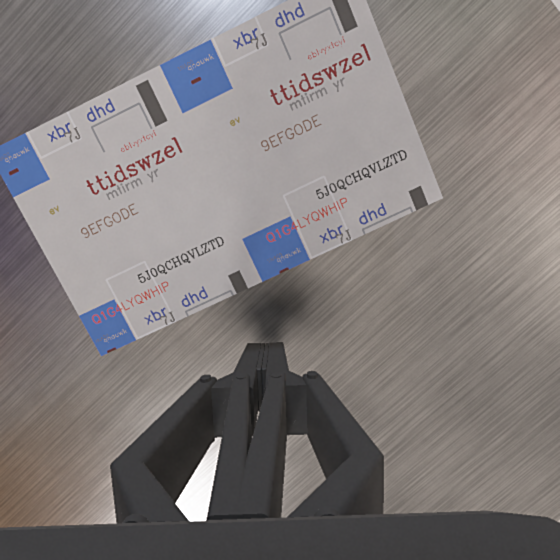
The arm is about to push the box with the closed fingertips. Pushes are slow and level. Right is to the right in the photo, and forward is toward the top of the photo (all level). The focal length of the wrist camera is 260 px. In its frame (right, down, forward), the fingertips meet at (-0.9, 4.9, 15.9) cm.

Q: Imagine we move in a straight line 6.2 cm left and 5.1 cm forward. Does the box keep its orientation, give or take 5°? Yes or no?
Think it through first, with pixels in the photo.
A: The push goes from (265, 359) to (160, 276).
In the photo, it goes mostly left.
The center of mass is at (230, 190).
The push's line passes below the center of mass.
Pushing left, below the center of mass, turns it clockwise.
Answer: No

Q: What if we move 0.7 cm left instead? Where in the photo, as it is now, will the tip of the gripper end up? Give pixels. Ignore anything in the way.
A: (254, 359)

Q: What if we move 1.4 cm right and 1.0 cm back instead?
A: (288, 376)
